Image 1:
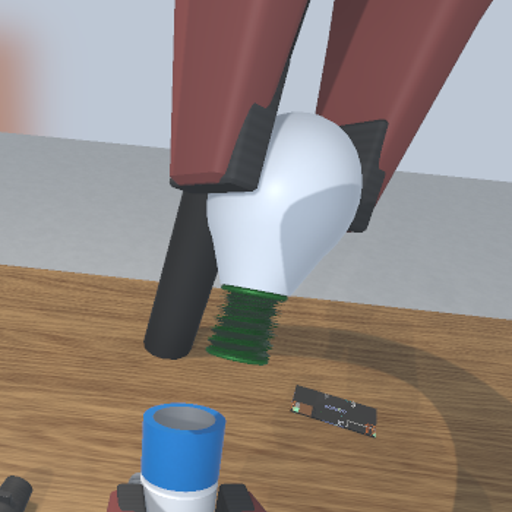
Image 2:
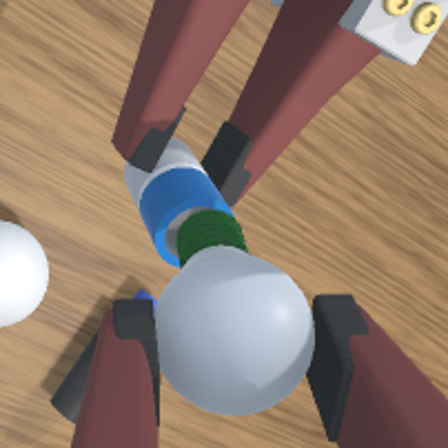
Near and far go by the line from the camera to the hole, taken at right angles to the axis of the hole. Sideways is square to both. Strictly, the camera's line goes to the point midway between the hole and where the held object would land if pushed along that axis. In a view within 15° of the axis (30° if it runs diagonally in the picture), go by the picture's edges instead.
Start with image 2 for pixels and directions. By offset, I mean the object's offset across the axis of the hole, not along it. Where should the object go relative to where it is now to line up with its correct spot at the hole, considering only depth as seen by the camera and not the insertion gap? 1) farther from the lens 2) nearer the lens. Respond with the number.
1

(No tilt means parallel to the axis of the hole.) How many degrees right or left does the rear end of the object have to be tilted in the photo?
10° right.

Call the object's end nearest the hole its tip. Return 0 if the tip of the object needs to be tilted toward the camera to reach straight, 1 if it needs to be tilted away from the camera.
0

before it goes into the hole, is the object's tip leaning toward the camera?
no

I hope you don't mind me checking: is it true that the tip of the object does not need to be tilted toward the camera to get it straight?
No
